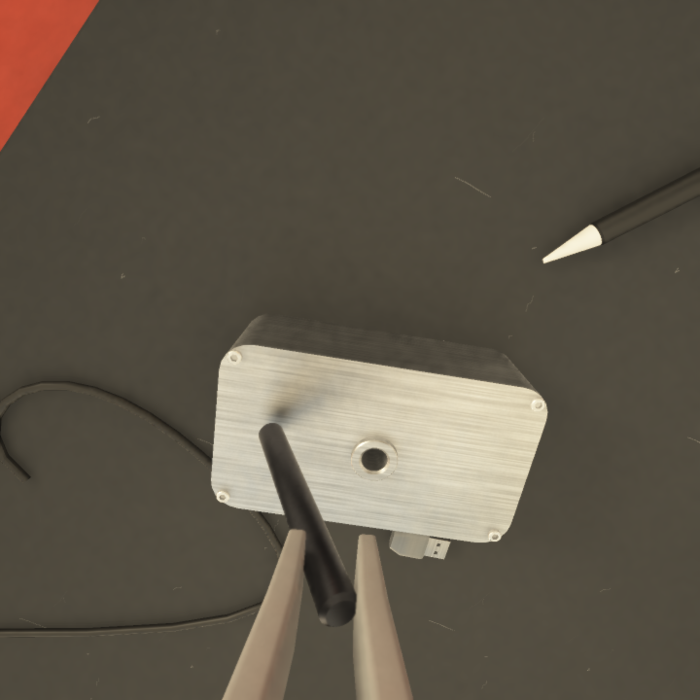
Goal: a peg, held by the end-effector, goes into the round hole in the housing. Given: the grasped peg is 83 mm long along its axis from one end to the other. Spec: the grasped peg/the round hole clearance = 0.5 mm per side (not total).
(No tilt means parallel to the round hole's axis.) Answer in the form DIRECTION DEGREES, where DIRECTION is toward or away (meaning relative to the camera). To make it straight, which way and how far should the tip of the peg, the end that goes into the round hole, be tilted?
toward 3
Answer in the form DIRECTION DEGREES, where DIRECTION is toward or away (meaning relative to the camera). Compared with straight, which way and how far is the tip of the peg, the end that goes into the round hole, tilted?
away 3
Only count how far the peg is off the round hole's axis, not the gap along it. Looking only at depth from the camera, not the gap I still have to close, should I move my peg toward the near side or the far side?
Toward the far side.
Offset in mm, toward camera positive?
8.9 mm
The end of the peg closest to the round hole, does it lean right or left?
It leans left.
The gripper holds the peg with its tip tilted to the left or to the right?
The tip is tilted to the left.
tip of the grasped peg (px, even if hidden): (270, 432)
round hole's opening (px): (374, 461)
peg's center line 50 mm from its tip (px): (303, 517)
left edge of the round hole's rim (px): (361, 459)
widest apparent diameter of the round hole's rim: 26 px
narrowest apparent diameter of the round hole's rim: 22 px
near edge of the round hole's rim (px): (376, 450)
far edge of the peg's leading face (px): (269, 440)
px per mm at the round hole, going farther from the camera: 2.2
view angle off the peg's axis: 30°
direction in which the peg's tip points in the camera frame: [-0.33, -0.31, 0.89]
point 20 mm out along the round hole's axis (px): (376, 493)
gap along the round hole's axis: 3.5 mm
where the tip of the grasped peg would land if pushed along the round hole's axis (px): (272, 428)
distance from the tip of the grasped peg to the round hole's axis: 41.5 mm
